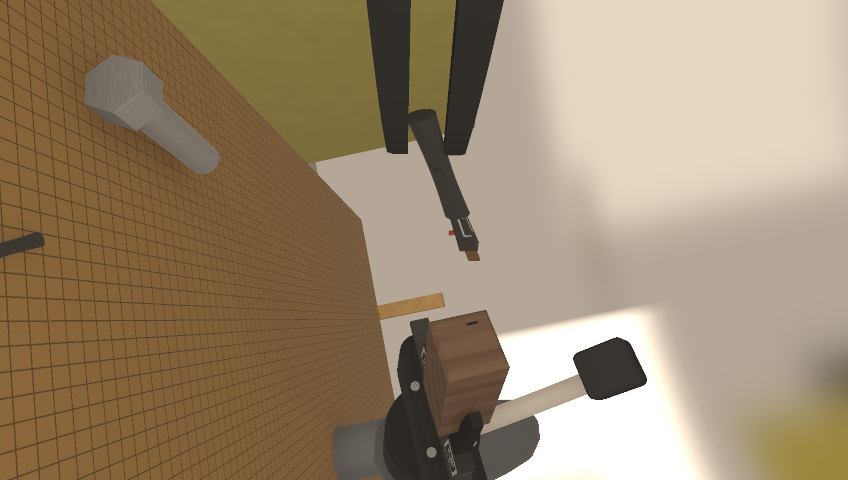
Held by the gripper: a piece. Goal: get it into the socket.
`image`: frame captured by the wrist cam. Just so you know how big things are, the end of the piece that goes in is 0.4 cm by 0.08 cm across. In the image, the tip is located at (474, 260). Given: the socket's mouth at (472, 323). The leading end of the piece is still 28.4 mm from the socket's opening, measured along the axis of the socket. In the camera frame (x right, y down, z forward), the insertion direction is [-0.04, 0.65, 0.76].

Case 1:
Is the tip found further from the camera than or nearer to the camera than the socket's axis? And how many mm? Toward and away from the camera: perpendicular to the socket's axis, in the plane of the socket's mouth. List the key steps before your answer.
Tip at (474, 260), socket at (472, 323)
Gap along the axis ≈ 28.4 mm
Pushed straight in, it lands at (465, 305)
Its miss has a component of 15.6 px further from the camera
Scale that way ≈ 2.21 px/mm
Offset = 15.6 / 2.21 = 7.1 mm
=> Further, 7.1 mm

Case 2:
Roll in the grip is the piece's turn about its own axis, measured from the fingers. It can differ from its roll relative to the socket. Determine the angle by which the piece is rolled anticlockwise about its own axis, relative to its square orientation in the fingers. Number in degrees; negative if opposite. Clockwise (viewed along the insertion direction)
-11

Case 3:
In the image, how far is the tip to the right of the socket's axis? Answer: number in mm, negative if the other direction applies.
-3.7

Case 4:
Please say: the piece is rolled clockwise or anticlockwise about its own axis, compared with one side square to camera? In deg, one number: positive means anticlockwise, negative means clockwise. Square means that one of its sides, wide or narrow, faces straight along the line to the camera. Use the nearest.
-24

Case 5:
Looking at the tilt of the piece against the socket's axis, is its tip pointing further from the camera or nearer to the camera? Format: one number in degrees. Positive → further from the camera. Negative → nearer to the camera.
7

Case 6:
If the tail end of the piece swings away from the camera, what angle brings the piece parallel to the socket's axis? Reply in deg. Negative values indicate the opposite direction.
7

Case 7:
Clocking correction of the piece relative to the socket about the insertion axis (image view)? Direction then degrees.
CCW 26 deg

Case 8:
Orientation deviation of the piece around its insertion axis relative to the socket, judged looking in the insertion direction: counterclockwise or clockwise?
clockwise

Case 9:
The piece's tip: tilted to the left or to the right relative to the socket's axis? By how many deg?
Right, 18 degrees
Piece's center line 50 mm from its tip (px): (435, 156)
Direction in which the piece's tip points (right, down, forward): [0.28, 0.59, 0.76]
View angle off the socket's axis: 32 degrees
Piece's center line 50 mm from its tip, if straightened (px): (495, 144)
